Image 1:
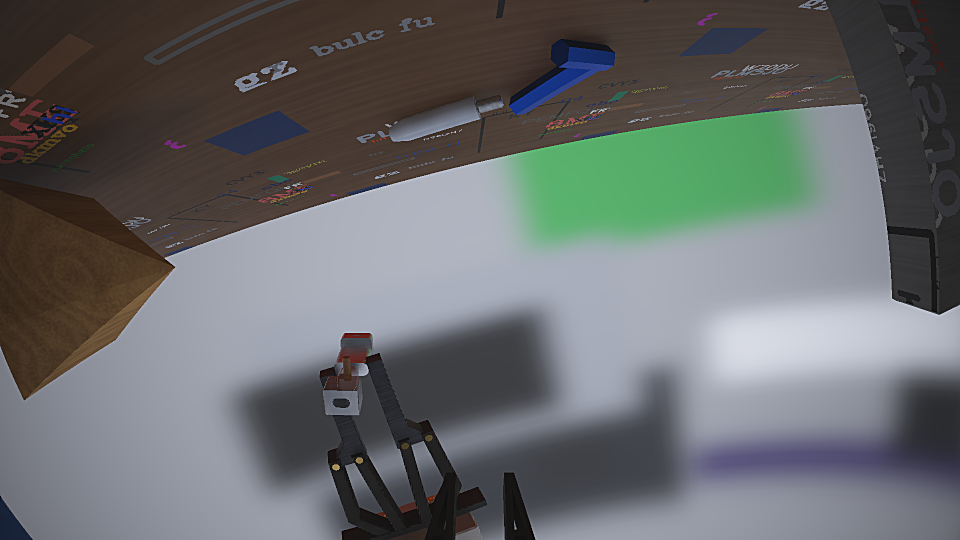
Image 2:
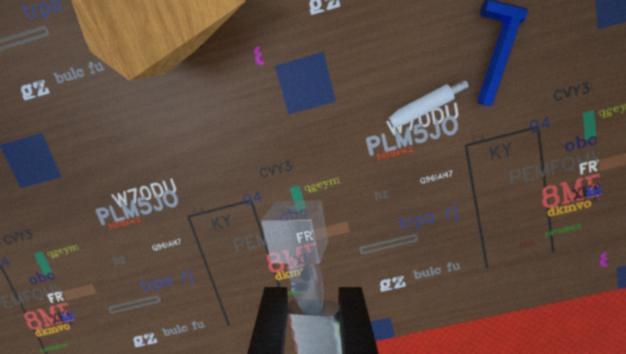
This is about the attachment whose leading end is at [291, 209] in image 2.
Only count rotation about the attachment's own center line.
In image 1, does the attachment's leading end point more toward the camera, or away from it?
Toward

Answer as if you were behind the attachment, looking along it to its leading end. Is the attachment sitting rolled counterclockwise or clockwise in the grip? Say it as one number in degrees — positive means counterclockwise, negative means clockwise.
14.8
